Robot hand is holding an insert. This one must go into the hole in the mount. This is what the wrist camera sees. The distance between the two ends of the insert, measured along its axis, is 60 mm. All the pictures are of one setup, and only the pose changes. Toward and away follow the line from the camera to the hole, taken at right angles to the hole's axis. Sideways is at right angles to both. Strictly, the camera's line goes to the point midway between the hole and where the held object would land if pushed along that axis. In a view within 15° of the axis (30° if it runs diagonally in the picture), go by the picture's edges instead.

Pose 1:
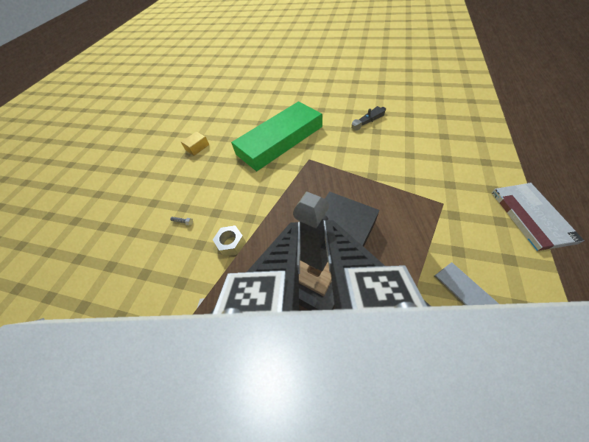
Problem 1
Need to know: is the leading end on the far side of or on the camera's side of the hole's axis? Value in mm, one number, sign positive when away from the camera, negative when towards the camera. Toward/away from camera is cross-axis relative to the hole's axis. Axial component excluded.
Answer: 0
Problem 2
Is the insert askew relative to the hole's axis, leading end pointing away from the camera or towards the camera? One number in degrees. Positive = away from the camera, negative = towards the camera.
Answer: 0
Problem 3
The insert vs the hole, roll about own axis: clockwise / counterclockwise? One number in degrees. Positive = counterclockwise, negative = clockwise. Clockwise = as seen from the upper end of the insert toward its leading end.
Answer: 0
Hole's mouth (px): [314, 270]
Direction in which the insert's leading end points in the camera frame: [0.09, 0.55, 0.83]

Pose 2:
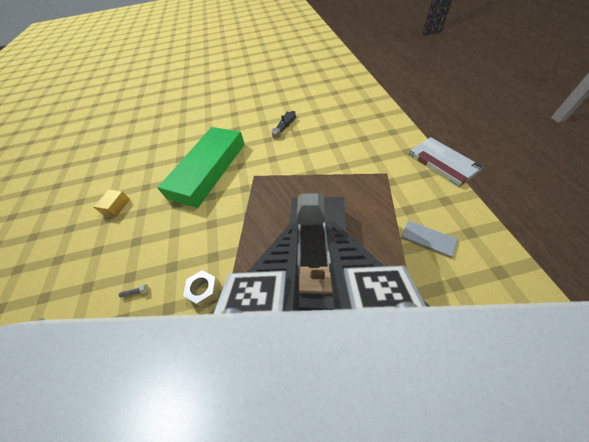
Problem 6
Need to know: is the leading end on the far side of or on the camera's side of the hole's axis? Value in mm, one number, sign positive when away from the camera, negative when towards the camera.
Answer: 3
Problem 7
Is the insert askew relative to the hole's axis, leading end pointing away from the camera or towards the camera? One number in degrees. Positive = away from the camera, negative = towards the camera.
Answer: 1
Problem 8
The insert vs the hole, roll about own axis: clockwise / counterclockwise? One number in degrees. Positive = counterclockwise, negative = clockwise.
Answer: 2
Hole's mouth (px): [317, 274]
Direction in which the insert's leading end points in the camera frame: [0.09, 0.55, 0.83]

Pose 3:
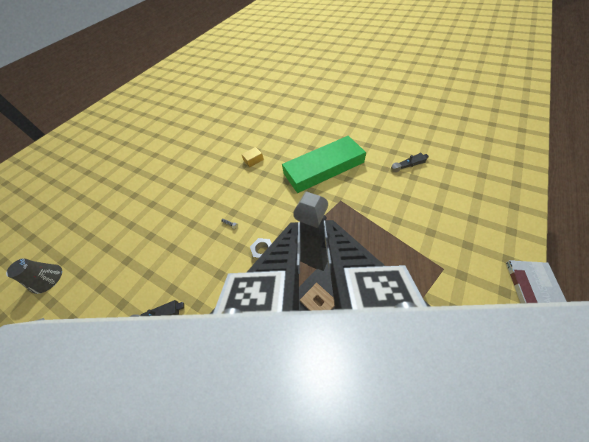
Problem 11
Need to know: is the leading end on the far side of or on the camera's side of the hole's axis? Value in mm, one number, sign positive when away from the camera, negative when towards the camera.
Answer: 2
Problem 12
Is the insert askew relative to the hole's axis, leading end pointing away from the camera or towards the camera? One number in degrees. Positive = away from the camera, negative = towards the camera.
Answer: 0
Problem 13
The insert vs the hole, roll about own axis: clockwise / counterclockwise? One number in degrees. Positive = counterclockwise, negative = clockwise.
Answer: 19
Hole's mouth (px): [318, 300]
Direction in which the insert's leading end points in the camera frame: [0.09, 0.55, 0.83]

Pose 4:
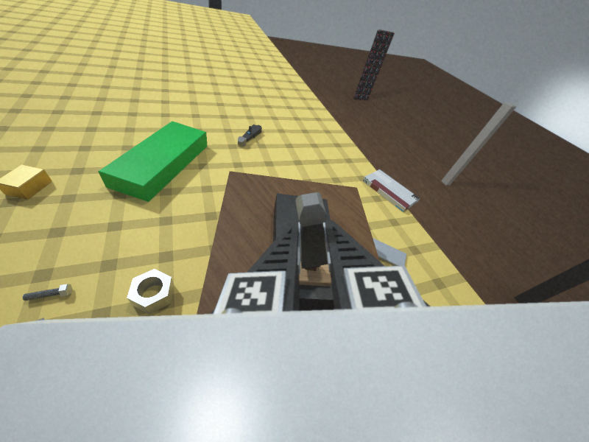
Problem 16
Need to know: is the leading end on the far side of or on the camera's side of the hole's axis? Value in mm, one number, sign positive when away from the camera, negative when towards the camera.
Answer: 1
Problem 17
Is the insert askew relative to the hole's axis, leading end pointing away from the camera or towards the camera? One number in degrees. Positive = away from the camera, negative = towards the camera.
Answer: 14
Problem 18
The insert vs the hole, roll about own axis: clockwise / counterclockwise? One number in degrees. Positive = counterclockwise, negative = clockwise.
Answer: 6
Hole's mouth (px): [311, 265]
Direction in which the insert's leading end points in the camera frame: [0.09, 0.55, 0.83]

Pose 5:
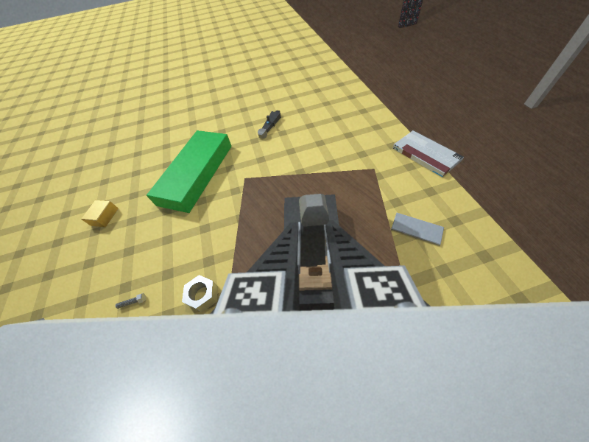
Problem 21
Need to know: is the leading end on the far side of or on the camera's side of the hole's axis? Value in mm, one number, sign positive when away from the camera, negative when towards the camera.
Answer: 0
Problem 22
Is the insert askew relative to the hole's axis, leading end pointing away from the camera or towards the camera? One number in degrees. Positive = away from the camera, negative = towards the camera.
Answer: 1
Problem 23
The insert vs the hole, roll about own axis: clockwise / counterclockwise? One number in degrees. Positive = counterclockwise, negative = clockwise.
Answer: 4
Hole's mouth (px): [315, 271]
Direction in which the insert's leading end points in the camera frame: [0.04, 0.54, 0.84]
